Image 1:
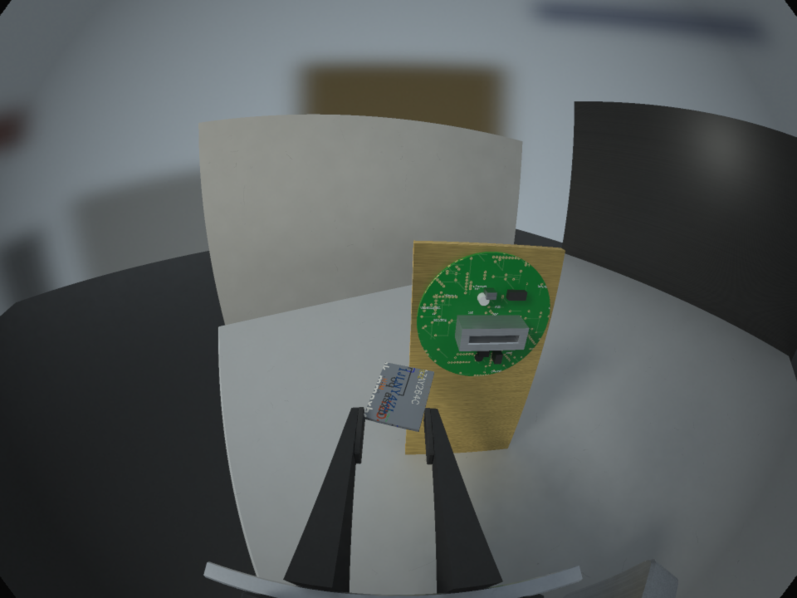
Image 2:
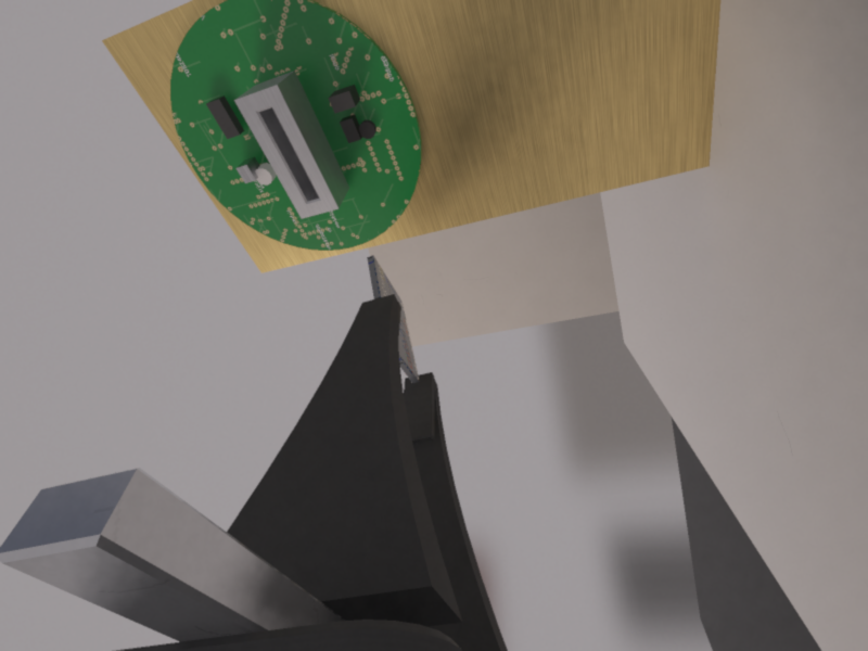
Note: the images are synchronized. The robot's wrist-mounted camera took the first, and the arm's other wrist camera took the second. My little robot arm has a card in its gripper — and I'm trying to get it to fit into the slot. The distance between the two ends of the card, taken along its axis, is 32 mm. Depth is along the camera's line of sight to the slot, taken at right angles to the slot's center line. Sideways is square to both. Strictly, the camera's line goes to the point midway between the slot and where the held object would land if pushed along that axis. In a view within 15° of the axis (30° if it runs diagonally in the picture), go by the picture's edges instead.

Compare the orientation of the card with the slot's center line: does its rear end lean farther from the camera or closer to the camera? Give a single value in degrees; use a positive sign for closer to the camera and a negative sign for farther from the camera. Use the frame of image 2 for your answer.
-1

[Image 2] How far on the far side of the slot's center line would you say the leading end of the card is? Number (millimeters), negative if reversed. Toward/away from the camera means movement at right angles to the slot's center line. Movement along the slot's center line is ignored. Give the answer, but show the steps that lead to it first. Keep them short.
Image 2: leading end at (385, 280), slot at (290, 158)
Image 1: leading end at (409, 368), slot at (494, 339)
Let g be the gap along the axis, d the offset away from image 2's camera, and s the offset to the right in image 2
s ≈ 39.0 mm
In image 2 it looks 9.1 mm out along the axis: 0.51 g + 0.83 d - 0.23 s = 9.1
In image 1 it looks -6.3 mm out along the axis: 0.6 g - 0.79 d + 0.14 s = -6.3
Solving: g = 5.0 mm, d = 18.7 mm
So: +18.7

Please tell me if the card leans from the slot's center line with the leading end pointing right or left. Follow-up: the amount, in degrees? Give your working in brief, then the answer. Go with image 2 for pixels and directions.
Leading end at (385, 280)
30 mm back along its center line: (401, 358)
If it were straight, that would be at (366, 347)
The difference has a component of 37.6 px right
At about 3.62 px/mm, that's 37.6 / 3.62 = 10.4 mm
Its rear end leans asin(10.4 / 30) = 20° that way, so its leading end points left
So: left, 20°

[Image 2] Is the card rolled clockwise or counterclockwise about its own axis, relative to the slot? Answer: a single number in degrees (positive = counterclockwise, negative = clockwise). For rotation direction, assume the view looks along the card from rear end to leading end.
0
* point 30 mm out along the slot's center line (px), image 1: (514, 378)
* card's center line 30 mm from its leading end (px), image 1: (391, 420)
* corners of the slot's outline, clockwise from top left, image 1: (470, 336), (519, 335), (518, 342), (469, 343)
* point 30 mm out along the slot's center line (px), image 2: (247, 211)
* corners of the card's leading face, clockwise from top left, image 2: (366, 256), (373, 254), (402, 300), (396, 303)
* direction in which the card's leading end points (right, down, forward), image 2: [-0.21, -0.79, 0.58]
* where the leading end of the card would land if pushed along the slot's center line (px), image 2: (388, 270)
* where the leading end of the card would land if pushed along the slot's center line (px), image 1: (409, 361)

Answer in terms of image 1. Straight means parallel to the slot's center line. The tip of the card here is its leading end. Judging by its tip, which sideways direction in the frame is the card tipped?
Right

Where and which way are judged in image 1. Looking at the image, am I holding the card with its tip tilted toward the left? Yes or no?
No
